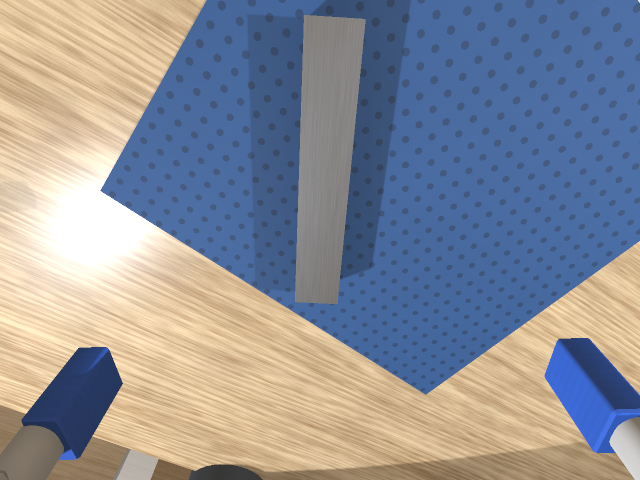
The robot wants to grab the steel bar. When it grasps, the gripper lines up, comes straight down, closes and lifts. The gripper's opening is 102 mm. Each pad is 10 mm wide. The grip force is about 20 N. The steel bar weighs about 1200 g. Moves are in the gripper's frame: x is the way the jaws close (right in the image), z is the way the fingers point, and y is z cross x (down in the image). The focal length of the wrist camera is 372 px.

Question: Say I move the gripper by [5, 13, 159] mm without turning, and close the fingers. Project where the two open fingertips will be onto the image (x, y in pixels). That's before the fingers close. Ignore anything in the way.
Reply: [253, 186] and [414, 181]

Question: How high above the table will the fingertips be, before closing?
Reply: 17 mm

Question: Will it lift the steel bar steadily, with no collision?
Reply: Yes
